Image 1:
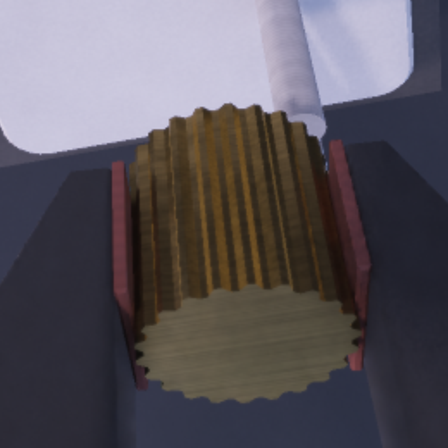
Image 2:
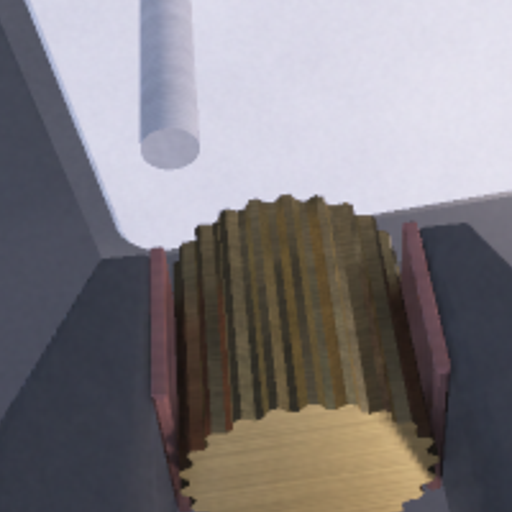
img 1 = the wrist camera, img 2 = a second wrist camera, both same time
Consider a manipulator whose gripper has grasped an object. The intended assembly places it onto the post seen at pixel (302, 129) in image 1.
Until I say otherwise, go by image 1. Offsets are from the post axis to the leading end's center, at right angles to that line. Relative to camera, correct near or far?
Far
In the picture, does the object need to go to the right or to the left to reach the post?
It needs to go to the right.
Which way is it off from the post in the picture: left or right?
Left
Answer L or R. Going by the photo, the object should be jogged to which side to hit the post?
R
